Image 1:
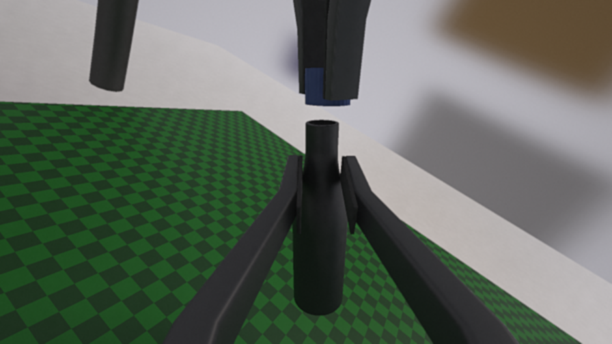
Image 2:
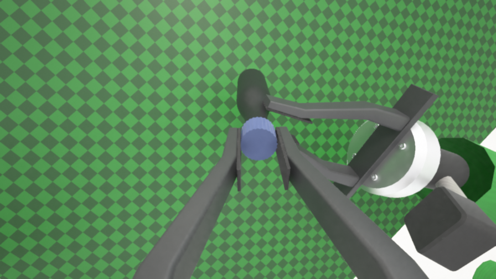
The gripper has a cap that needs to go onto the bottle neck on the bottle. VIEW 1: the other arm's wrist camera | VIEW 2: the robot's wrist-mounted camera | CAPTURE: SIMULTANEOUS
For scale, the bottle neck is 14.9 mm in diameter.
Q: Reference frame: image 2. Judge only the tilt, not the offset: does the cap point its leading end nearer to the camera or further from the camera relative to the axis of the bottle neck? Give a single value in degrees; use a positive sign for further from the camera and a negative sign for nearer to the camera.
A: 1.6
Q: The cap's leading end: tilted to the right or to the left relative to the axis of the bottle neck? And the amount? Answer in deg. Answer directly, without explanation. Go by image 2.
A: Right, 1.8 degrees
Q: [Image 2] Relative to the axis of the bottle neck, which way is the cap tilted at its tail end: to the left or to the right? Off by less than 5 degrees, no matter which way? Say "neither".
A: neither
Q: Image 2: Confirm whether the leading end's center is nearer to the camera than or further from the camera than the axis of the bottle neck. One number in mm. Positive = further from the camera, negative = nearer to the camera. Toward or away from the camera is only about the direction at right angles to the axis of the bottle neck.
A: -2.3
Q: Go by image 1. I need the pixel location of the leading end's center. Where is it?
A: (327, 104)
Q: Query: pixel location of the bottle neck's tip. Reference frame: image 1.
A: (322, 122)
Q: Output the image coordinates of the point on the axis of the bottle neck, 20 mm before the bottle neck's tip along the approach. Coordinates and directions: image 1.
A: (323, 74)
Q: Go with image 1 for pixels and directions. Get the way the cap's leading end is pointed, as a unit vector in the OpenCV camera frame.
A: [-0.01, 0.94, 0.33]
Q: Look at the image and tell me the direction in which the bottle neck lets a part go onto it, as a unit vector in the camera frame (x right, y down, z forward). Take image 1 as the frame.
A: [0.00, 0.93, 0.37]
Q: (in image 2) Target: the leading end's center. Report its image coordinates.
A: (258, 132)
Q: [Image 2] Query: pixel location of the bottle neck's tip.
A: (257, 129)
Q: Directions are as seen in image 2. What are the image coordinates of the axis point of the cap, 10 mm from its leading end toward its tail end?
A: (258, 140)
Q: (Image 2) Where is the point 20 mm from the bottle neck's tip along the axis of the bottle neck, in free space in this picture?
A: (259, 147)
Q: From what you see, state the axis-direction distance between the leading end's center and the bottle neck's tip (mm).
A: 7.7 mm
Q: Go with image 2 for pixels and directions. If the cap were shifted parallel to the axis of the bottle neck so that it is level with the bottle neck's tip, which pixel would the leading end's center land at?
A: (257, 126)
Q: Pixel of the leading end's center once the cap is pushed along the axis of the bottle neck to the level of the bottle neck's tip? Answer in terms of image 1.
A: (326, 122)
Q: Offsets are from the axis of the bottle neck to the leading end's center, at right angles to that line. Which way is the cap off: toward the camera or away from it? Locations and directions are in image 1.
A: Away from the camera, 1.2 mm.
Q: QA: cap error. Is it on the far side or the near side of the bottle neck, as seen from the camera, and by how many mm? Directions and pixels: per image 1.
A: Far side, 1.2 mm
